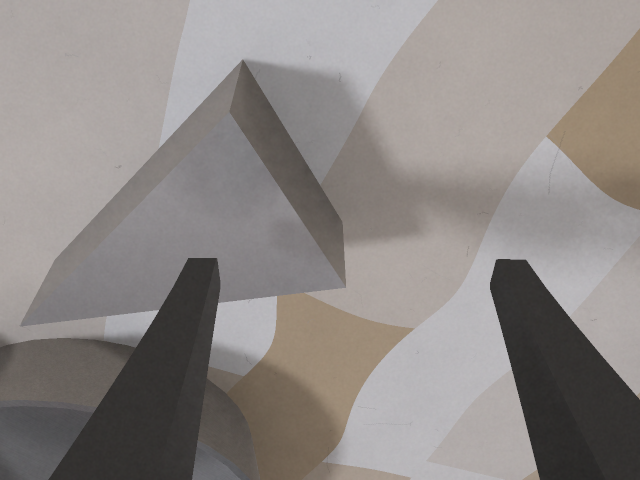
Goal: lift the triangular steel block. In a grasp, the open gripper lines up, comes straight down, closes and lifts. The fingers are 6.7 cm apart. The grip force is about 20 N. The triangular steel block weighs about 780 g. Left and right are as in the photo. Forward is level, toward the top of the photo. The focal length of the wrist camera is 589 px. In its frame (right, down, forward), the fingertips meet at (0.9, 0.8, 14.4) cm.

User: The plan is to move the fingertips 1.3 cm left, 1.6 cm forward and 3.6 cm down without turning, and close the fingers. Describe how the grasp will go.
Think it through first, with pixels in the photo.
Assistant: Open fingertips: (183, 140) and (426, 141)
Their height above the table: 1.5 cm
Way in: a finger hits the triangular steel block at (156, 186).
Answer: A finger hits the triangular steel block on the way in.

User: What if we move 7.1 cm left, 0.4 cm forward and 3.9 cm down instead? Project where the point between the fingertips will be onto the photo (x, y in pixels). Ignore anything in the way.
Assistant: (108, 171)
